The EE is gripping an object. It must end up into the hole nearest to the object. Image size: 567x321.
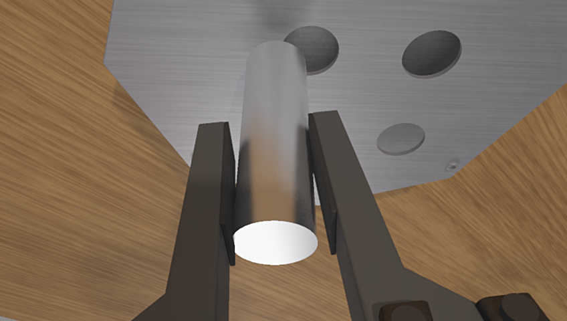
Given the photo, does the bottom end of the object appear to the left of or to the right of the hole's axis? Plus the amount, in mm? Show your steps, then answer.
Tip at [276, 66], hole at [309, 51]
Gap along the axis ≈ 8.1 mm
Pushed straight in, it lands at [276, 50]
Its miss has a component of 33.3 px to the left
Scale that way ≈ 3.18 px/mm
Offset = 33.3 / 3.18 = 10.5 mm
Answer: 10.5 mm left
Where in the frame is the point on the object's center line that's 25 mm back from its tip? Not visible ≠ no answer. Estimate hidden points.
[275, 124]
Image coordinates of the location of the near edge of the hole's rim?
[309, 25]
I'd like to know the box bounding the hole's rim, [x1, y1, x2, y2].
[280, 25, 339, 75]
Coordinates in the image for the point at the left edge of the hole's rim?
[280, 53]
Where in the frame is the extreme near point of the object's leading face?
[274, 40]
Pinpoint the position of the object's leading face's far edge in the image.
[277, 89]
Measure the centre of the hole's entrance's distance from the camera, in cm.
13.7 cm
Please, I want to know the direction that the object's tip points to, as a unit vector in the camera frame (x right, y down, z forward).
[-0.01, -0.76, 0.65]
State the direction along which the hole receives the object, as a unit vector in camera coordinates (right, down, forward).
[-0.01, -0.76, 0.65]
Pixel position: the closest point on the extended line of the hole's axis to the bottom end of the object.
[310, 67]
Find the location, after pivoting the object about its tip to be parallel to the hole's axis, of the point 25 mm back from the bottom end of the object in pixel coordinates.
[275, 124]
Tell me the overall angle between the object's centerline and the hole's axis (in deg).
0
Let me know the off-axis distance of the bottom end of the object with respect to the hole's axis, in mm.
10.5
